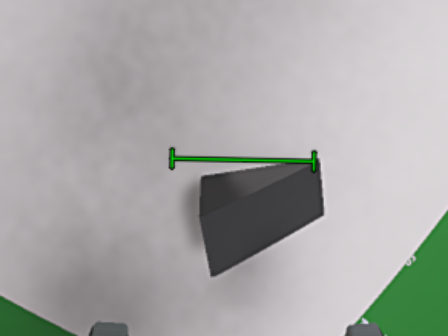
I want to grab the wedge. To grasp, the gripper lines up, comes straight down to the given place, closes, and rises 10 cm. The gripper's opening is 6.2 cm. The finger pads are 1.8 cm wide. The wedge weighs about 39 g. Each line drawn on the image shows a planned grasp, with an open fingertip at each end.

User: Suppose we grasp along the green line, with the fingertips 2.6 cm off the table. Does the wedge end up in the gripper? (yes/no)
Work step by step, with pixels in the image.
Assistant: Open fingertips: (172, 158) and (314, 161)
Way in: clear.
Between the pads: nothing. They close 0.5 cm to the side of it.
Answer: no
